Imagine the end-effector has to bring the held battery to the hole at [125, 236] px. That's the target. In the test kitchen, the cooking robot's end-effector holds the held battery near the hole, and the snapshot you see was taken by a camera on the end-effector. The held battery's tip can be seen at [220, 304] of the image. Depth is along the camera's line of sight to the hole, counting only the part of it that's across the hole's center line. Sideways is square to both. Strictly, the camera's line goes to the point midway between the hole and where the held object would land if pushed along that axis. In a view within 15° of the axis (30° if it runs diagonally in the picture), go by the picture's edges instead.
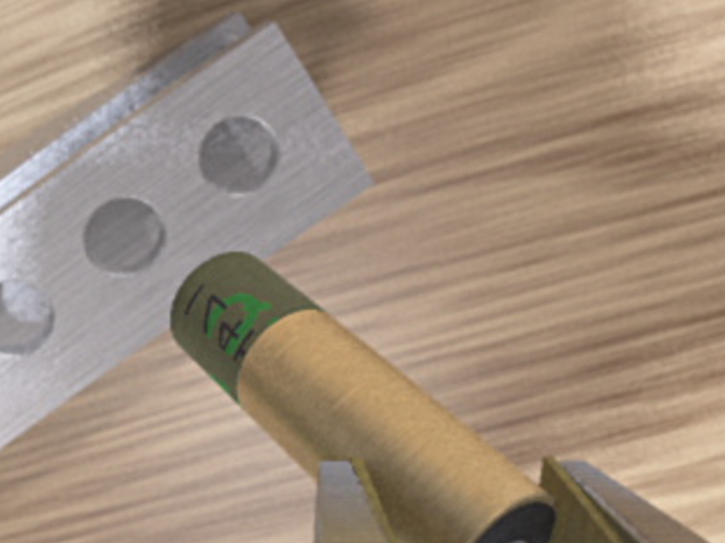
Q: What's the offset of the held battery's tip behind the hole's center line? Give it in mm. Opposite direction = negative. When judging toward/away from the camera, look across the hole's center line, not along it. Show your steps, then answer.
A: Leading end at [220, 304], hole at [125, 236]
Gap along the axis ≈ 86.1 mm
Pushed straight in, it lands at [119, 159]
Its miss has a component of 69.4 px toward the viewer
Scale that way ≈ 4.77 px/mm
Offset = 69.4 / 4.77 = 14.5 mm
Final answer: -14.5

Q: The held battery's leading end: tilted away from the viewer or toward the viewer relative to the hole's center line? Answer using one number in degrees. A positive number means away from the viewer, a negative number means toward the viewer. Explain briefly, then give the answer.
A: Leading end at [220, 304]
30 mm back along its center line: [372, 439]
If it were straight, that would be at [293, 411]
The difference has a component of 74.2 px away from the viewer
At about 8.64 px/mm, that's 74.2 / 8.64 = 8.6 mm
Its rear end leans asin(8.6 / 30) = 17° that way, so its leading end points toward the viewer
Final answer: -17

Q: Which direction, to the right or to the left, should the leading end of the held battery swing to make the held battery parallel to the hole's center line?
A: right
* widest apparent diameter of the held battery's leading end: 118 px
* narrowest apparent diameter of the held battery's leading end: 87 px
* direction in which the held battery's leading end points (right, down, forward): [-0.48, -0.54, 0.69]
